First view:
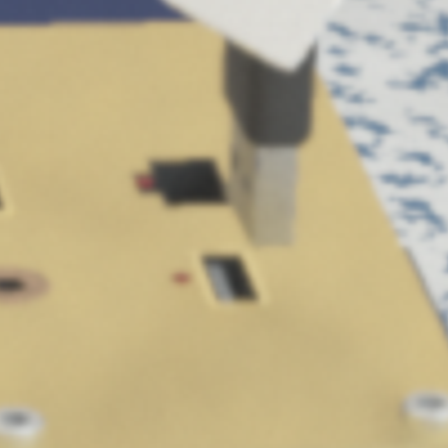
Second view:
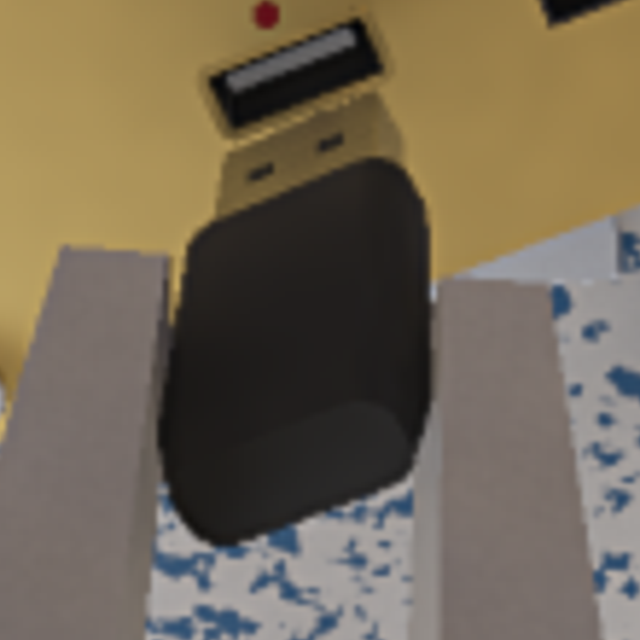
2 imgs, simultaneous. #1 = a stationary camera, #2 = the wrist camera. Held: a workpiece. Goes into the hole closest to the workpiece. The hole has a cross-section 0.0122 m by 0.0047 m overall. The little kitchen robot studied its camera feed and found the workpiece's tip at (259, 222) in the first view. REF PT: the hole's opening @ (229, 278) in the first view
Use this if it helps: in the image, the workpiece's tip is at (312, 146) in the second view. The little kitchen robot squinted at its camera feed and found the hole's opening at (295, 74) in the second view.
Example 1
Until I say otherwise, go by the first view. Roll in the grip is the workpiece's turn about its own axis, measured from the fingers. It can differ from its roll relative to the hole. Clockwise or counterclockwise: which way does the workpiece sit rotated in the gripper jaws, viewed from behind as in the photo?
Counterclockwise
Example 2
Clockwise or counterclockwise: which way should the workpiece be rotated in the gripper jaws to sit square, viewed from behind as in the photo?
Clockwise
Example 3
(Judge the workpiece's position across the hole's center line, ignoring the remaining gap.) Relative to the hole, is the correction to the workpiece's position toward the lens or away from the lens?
Toward the lens
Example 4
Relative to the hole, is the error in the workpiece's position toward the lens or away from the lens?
Away from the lens
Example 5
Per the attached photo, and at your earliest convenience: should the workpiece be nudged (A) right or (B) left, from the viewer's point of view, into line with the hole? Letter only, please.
B
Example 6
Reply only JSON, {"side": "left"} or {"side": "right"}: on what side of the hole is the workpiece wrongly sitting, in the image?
{"side": "right"}
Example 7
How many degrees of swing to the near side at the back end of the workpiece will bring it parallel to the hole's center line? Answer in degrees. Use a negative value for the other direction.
-2
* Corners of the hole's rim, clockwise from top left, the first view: (197, 254), (241, 252), (261, 302), (217, 303)
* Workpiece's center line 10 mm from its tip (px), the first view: (264, 135)
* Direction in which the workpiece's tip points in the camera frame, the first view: [-0.07, 0.82, 0.56]
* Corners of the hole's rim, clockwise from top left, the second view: (204, 78), (361, 15), (386, 71), (231, 132)
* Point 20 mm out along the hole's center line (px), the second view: (292, 205)
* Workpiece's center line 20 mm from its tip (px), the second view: (302, 297)
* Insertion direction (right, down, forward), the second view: [-0.04, -0.45, 0.89]
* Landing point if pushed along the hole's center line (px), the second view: (313, 108)
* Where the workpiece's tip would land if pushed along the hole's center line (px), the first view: (256, 276)
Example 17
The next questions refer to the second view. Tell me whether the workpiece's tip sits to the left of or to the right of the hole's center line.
Right
